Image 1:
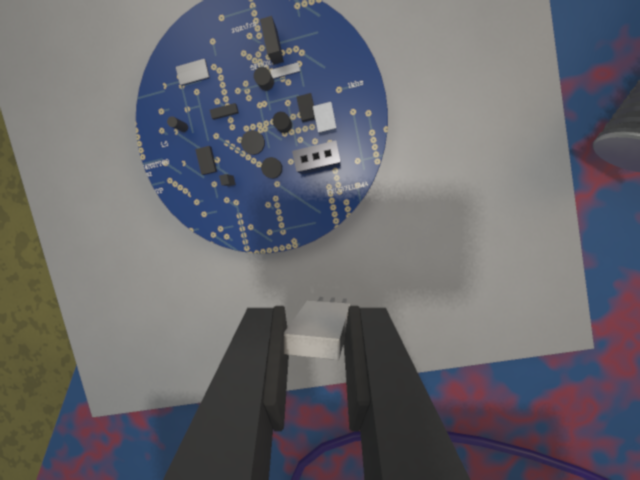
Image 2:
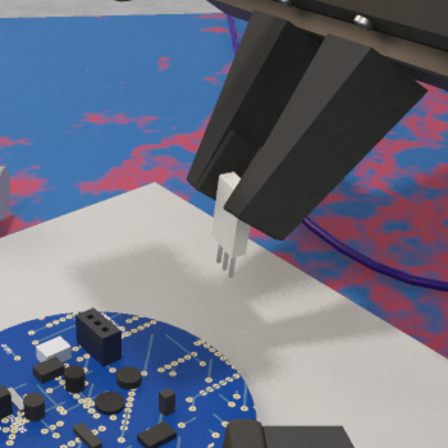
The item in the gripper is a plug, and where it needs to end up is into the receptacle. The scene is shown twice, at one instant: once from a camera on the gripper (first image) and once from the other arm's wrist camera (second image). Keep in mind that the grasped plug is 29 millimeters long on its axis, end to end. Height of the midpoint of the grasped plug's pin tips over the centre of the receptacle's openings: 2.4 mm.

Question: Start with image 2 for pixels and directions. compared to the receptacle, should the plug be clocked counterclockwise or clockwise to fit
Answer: counterclockwise
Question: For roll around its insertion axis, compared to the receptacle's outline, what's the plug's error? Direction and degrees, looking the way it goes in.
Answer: Clockwise 12°
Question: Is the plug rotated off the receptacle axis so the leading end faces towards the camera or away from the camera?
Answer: Away
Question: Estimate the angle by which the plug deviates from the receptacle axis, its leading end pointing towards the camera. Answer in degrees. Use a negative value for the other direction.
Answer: -5
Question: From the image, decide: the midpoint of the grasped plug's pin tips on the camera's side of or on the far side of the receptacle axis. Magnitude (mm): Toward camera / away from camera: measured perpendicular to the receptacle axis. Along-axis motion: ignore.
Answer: Far side, 23.4 mm
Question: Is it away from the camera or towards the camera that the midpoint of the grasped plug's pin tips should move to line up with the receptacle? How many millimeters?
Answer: Towards, 23.4 mm
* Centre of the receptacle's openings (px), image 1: (316, 156)
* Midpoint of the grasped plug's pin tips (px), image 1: (333, 299)
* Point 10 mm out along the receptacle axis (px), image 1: (312, 150)
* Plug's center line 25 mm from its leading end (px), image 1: (315, 337)
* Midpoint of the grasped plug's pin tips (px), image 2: (224, 269)
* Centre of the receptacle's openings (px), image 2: (97, 322)
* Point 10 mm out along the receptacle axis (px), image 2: (96, 291)
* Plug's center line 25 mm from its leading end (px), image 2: (235, 196)
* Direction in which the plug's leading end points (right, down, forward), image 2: [-0.02, 0.82, 0.58]
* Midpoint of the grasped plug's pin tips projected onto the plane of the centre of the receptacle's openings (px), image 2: (224, 276)
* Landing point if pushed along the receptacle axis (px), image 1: (333, 296)
